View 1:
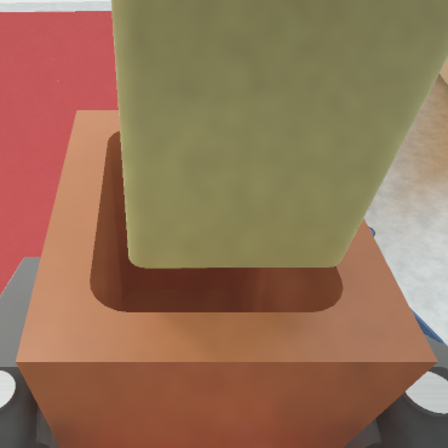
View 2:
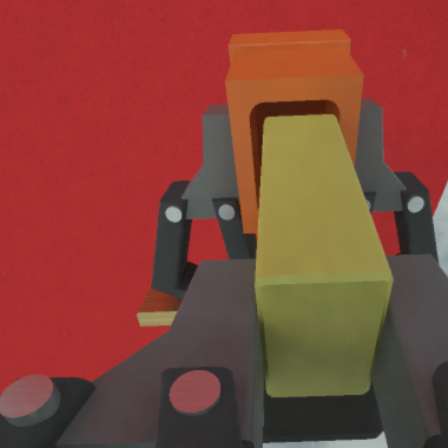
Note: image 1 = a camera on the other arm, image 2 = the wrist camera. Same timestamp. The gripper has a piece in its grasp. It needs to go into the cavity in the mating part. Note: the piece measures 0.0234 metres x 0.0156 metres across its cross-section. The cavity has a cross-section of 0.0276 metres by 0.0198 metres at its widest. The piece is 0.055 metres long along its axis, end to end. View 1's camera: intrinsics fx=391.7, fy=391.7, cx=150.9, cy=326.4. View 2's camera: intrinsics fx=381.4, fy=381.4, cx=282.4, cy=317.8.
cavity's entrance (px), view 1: [204, 199]
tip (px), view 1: [218, 181]
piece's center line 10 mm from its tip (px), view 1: [237, 54]
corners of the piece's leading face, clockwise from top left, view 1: [142, 123], [274, 122], [330, 267], [138, 268]
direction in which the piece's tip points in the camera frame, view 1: [0.00, 0.60, 0.80]
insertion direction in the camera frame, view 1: [0.00, 0.60, 0.80]
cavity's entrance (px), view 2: [295, 165]
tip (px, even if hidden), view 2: [300, 168]
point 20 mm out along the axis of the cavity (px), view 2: [299, 207]
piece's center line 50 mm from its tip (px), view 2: [317, 318]
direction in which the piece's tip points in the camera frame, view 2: [-0.02, -0.70, 0.71]
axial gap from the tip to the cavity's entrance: 1.9 mm
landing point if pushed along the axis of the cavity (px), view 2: [299, 165]
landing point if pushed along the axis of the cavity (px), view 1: [216, 199]

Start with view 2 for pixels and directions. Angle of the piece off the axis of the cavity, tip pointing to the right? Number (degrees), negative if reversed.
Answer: 0

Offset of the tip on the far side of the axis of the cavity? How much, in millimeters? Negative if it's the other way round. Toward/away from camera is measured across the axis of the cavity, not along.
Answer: 0.2

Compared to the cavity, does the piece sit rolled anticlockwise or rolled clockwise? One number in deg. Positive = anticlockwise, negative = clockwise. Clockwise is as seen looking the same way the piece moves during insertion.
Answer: 0

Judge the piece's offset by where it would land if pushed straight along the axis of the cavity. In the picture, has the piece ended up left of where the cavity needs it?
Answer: No

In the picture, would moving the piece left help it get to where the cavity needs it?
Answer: Yes

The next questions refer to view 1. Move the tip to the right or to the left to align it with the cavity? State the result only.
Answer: left

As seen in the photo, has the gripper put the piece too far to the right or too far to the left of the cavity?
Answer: It has put it too far to the right.
